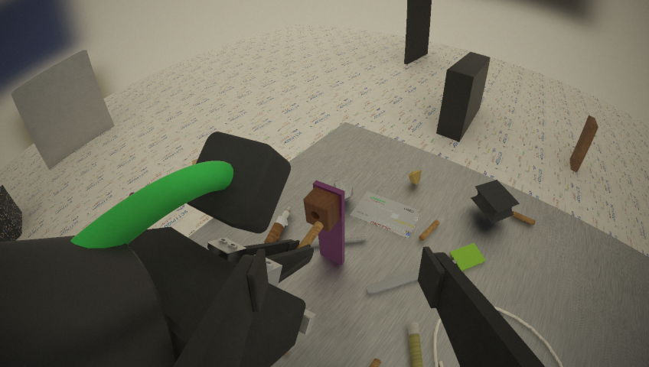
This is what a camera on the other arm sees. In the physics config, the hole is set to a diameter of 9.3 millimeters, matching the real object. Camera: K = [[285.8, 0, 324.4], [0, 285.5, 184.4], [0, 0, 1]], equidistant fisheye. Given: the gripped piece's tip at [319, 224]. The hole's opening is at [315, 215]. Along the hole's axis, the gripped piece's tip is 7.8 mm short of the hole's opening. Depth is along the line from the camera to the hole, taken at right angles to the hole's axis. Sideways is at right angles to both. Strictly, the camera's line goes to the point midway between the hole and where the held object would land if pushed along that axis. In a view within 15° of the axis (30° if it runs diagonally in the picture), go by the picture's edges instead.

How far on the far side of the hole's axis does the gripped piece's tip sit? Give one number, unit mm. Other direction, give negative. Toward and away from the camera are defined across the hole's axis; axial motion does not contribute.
-6.5

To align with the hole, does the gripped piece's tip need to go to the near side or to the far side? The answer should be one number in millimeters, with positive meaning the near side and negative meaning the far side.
-6.5

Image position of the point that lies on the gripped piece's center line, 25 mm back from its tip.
[304, 244]

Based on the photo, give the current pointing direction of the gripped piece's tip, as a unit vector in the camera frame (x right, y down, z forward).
[0.48, -0.60, 0.65]

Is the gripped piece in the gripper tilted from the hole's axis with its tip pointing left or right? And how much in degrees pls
Left, 3°

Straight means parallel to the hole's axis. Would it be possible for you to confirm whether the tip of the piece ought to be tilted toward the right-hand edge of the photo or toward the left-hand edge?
It ought to be tilted toward the right-hand edge.

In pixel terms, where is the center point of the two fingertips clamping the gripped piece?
[302, 249]

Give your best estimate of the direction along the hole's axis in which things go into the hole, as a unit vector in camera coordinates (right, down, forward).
[0.53, -0.58, 0.62]

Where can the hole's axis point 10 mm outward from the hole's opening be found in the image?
[308, 222]

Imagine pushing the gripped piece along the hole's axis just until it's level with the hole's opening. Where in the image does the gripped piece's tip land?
[324, 218]
